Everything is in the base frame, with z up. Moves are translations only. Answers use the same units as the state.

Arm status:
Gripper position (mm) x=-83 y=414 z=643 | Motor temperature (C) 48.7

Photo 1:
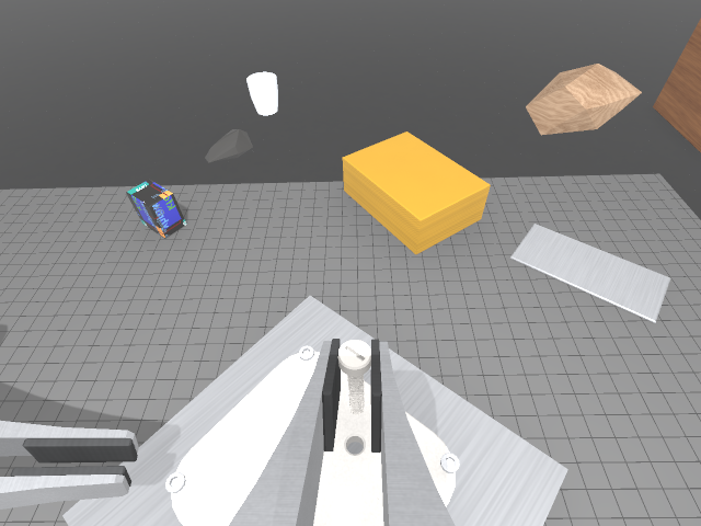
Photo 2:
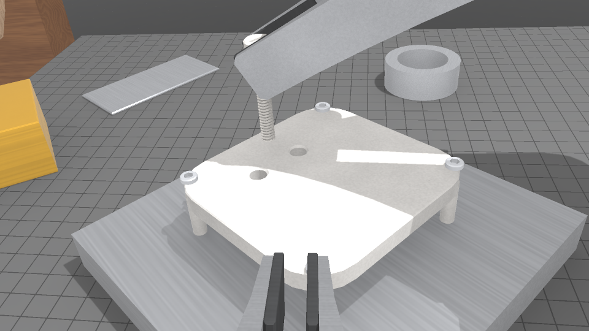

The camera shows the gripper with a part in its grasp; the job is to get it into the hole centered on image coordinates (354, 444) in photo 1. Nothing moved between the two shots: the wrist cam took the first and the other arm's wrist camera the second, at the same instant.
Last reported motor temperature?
48.7 C

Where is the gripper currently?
x=-83 y=414 z=643
